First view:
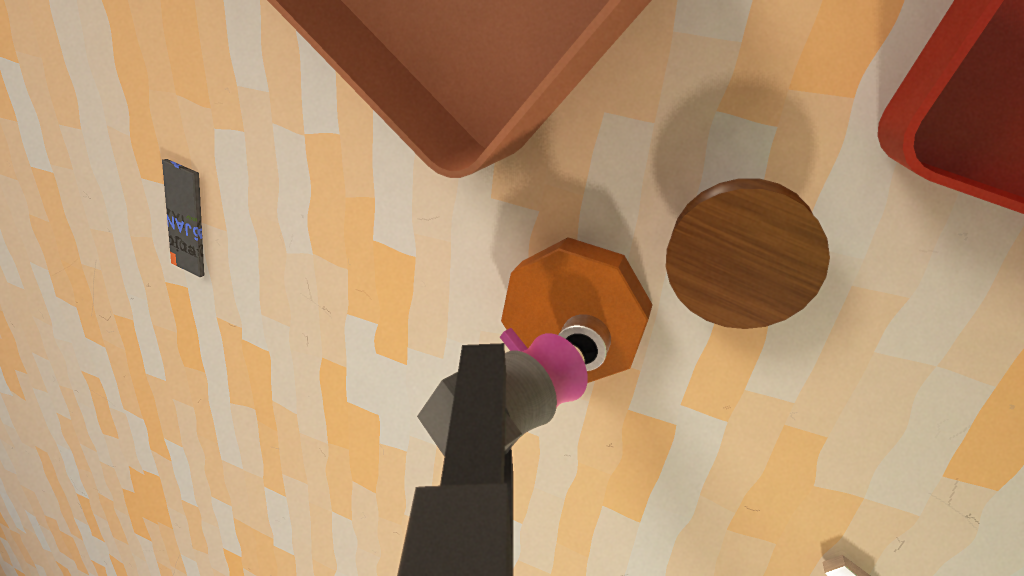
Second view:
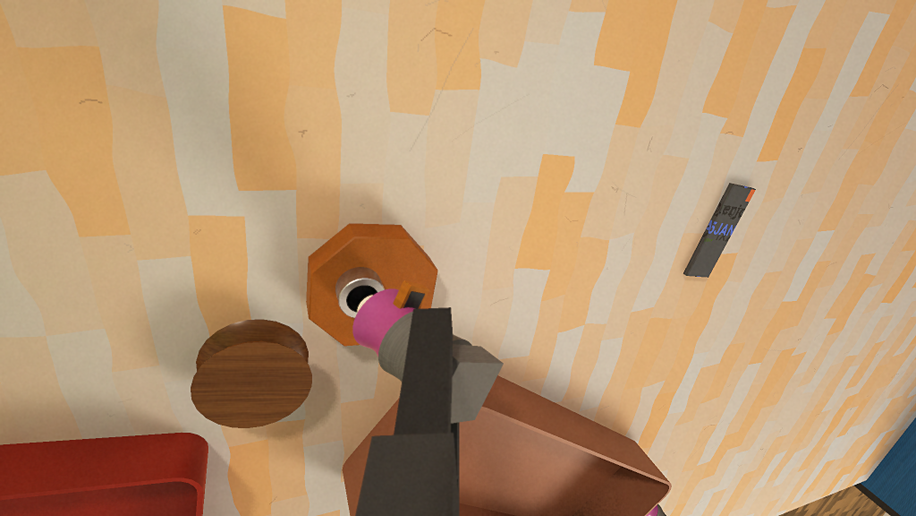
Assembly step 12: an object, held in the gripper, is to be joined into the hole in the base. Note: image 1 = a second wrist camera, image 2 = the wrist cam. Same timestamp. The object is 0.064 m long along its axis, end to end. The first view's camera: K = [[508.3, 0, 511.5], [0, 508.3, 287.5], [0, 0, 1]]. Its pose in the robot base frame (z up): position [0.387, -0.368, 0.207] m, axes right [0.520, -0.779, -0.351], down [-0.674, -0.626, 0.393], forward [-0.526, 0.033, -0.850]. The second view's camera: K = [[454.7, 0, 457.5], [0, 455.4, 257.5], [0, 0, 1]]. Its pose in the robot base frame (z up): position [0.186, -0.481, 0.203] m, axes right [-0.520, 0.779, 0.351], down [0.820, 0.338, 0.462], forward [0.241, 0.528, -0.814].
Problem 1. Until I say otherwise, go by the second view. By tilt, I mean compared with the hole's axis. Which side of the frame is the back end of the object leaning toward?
Right
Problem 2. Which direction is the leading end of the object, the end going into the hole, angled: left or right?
left
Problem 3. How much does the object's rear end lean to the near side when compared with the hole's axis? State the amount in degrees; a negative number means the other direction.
-6
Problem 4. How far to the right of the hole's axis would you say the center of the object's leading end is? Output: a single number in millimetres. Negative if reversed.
+2
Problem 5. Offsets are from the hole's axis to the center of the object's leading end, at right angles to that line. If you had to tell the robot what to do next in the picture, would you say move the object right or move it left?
I'd say move it left.
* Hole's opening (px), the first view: (580, 349)
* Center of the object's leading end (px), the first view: (571, 358)
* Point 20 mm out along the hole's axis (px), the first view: (567, 375)
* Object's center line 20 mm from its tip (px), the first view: (540, 378)
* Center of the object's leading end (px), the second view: (369, 307)
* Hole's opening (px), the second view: (362, 299)
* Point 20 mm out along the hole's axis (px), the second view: (371, 324)
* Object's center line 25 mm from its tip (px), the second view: (402, 336)
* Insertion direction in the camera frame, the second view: [-0.35, -0.46, 0.81]
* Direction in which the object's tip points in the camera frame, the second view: [-0.67, -0.40, 0.63]
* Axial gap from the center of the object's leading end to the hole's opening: 8 mm
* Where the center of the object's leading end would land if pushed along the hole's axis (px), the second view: (366, 298)
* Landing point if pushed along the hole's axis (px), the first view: (576, 348)
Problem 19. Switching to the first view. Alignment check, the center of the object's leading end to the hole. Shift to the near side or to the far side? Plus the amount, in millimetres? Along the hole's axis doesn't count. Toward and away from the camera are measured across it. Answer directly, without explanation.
1 mm to the near side
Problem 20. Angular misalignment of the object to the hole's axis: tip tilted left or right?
Right
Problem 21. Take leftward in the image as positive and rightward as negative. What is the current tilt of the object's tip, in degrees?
-21°
